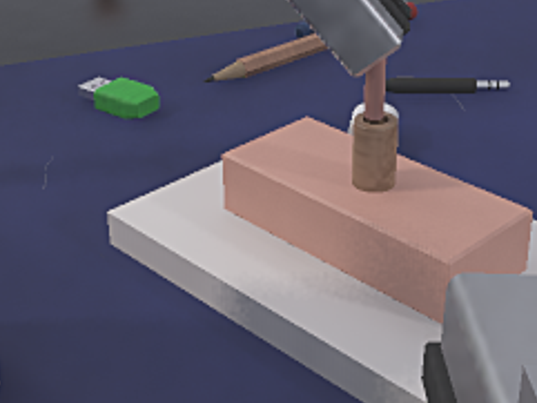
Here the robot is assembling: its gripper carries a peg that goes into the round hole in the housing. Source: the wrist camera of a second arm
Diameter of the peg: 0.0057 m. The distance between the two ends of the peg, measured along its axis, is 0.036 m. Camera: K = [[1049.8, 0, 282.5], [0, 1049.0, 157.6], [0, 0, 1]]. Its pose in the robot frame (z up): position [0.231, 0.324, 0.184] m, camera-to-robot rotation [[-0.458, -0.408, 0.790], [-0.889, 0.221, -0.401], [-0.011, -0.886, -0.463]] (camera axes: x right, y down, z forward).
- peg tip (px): [373, 118]
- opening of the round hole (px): [375, 119]
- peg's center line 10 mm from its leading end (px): [375, 86]
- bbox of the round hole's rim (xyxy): [362, 113, 388, 124]
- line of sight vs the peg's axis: 64.6°
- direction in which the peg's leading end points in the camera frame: [0.01, 0.89, 0.46]
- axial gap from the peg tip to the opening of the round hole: 0.1 mm
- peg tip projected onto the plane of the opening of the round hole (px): [373, 119]
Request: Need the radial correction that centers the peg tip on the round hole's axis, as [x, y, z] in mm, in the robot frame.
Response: [-0.3, -0.4, 0.0]
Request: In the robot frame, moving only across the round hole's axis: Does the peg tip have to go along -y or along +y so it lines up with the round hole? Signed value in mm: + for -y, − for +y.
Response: 0.4
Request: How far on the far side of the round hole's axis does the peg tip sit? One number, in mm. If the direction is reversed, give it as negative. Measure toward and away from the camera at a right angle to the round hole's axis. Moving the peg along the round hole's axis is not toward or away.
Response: 0.0
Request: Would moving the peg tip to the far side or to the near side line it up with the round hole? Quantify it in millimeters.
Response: 0.0 mm
